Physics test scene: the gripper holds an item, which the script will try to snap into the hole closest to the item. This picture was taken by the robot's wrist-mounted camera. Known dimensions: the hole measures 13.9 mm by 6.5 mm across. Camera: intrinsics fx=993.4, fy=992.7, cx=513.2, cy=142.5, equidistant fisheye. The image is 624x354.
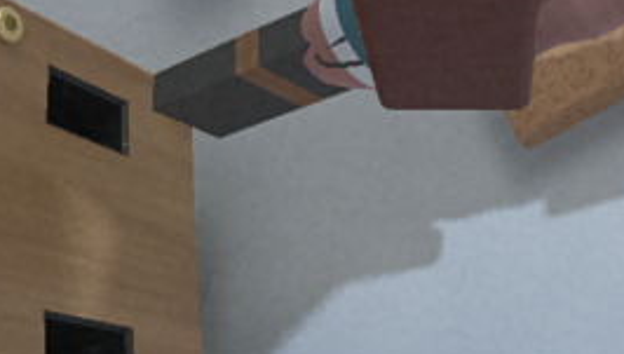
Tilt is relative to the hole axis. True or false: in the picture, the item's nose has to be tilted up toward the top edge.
True

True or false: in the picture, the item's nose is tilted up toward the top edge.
False

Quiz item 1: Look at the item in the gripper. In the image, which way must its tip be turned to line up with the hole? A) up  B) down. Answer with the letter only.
A

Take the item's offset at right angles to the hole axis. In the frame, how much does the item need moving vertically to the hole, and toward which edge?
4 mm, toward the top edge

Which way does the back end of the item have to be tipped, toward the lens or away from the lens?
Away from the lens

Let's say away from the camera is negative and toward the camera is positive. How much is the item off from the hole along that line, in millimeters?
-6 mm

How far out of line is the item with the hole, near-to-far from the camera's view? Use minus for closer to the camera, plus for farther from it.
+6 mm
